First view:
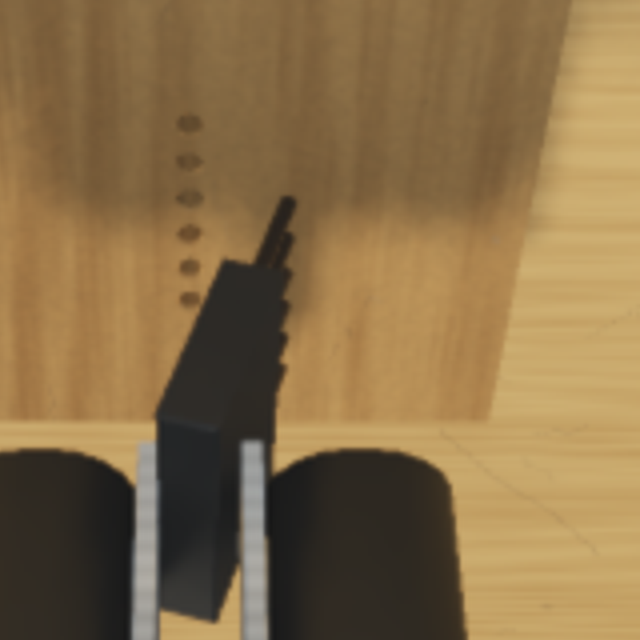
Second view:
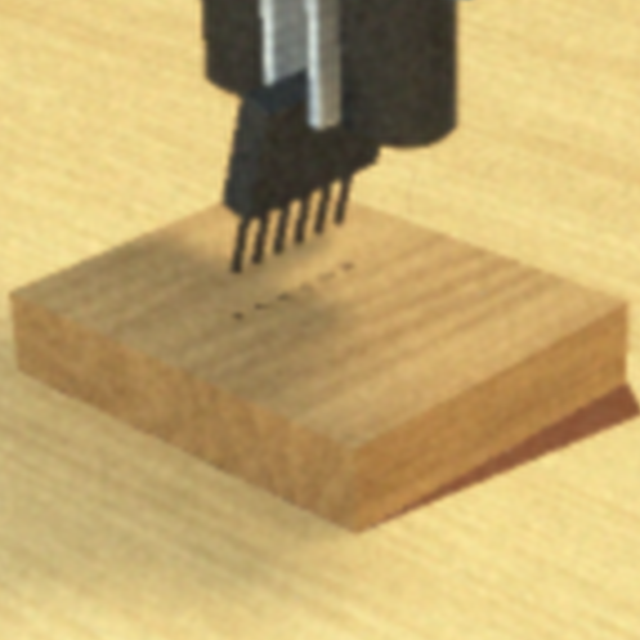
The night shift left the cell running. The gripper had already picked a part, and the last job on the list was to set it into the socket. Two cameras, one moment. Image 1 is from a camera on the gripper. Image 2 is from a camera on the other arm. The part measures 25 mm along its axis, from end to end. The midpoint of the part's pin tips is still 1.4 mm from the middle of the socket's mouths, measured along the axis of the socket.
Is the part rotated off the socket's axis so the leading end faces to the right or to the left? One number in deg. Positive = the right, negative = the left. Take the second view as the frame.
-11.3

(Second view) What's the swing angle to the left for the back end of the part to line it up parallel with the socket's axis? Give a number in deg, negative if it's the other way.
11.3
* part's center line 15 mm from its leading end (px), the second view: [308, 145]

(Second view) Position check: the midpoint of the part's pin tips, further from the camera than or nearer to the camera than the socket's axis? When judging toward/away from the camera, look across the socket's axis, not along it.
further
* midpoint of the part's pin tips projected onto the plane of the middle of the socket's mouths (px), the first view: [283, 275]
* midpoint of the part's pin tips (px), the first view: [283, 288]
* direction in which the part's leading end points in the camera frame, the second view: [-0.17, 0.69, 0.70]
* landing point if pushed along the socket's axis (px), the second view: [287, 256]
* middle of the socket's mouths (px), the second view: [294, 290]
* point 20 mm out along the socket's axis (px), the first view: [189, 418]

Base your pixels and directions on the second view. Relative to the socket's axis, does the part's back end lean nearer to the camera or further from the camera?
nearer
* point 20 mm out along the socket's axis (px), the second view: [288, 131]
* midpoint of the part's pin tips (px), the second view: [287, 245]
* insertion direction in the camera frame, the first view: [0.00, -0.81, 0.58]
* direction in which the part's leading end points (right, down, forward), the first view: [0.30, -0.77, 0.56]
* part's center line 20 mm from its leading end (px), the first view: [207, 476]
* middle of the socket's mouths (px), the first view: [190, 218]
